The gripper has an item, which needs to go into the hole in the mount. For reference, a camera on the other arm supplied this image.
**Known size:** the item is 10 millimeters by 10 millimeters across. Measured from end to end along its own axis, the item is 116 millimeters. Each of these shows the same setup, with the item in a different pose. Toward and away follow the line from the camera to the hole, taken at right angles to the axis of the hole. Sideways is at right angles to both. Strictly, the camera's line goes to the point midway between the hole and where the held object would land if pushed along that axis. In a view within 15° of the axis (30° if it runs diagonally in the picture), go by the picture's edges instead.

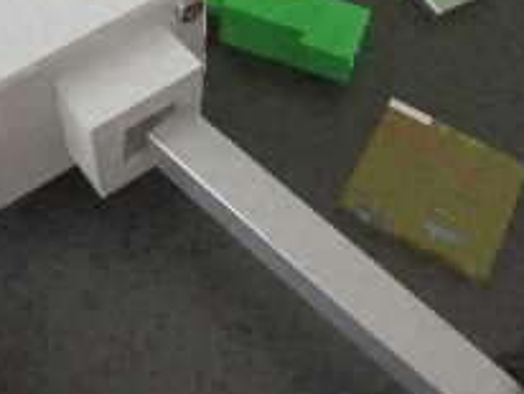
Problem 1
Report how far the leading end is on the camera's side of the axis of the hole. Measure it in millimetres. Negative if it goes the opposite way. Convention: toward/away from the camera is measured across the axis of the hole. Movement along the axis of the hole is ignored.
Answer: -2

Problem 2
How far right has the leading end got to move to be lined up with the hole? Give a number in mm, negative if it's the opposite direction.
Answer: -3

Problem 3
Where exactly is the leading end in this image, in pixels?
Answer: (168,132)

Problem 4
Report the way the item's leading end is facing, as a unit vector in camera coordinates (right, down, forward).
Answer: [-0.68, -0.58, 0.46]

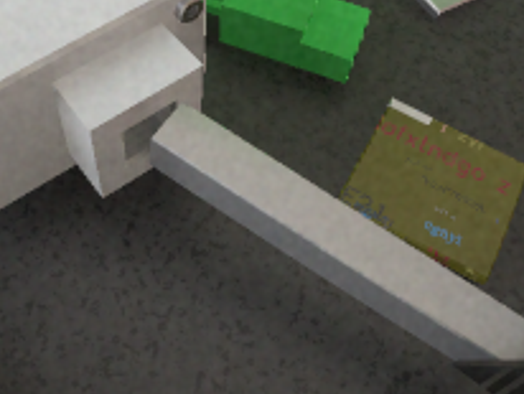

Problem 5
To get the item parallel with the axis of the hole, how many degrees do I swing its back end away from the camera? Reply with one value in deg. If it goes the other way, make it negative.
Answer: -13

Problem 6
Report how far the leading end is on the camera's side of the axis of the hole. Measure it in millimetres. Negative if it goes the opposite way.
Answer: 1

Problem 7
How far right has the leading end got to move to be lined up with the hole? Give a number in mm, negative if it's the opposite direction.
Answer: -2

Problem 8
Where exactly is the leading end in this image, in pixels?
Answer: (165,132)

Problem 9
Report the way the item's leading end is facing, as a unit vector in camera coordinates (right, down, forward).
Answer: [-0.81, -0.52, 0.27]

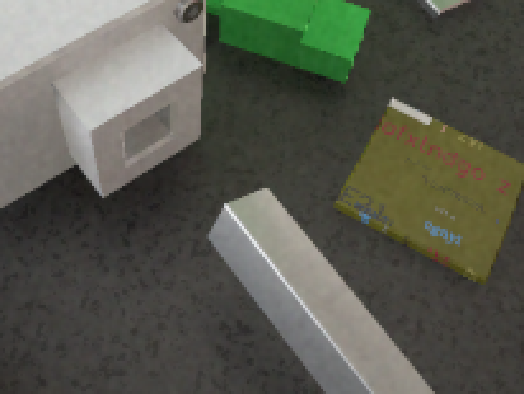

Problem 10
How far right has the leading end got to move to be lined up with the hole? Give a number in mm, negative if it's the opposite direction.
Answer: -3

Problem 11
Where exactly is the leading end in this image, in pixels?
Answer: (237,212)

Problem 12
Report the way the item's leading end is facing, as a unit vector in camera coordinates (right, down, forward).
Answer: [-0.53, -0.67, 0.51]

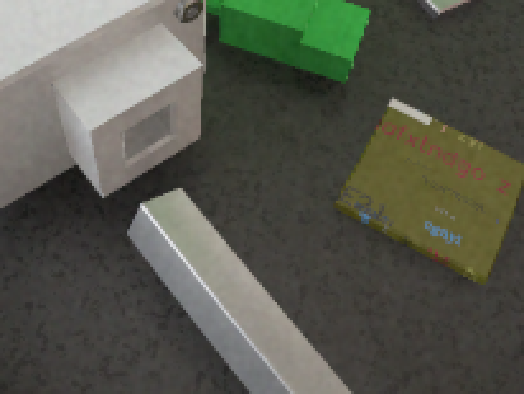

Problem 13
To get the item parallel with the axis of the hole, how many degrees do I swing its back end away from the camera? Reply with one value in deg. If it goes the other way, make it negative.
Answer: -3

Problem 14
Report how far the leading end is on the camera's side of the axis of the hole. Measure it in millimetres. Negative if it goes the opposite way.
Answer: -7

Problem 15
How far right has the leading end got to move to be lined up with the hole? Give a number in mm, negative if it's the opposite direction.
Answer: 9

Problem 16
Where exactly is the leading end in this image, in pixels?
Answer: (153,211)

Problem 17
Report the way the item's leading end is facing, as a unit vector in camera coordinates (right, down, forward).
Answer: [-0.58, -0.67, 0.46]

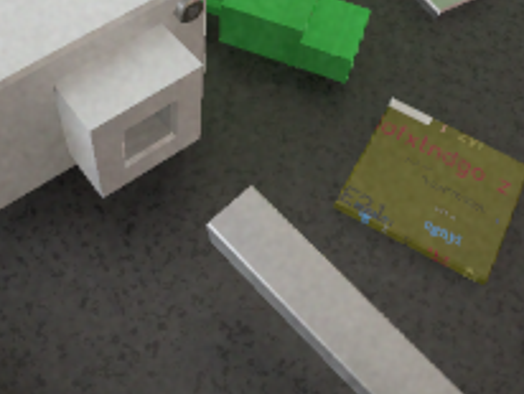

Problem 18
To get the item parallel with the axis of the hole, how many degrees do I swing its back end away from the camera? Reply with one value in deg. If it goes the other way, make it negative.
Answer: -2

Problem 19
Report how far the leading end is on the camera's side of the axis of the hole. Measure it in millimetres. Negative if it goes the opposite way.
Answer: 5

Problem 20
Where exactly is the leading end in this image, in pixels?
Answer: (231,214)

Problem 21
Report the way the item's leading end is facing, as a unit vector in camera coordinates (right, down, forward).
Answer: [-0.63, -0.62, 0.46]

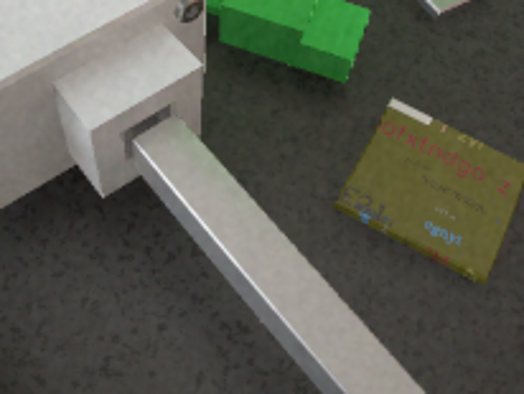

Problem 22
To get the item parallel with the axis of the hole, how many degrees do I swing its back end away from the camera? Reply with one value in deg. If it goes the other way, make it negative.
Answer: 0

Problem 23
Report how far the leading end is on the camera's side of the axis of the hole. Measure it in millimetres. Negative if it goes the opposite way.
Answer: 0

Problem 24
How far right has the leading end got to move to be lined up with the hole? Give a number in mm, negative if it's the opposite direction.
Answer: 0

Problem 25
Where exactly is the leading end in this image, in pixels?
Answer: (155,141)

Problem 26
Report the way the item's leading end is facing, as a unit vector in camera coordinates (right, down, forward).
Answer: [-0.58, -0.65, 0.50]
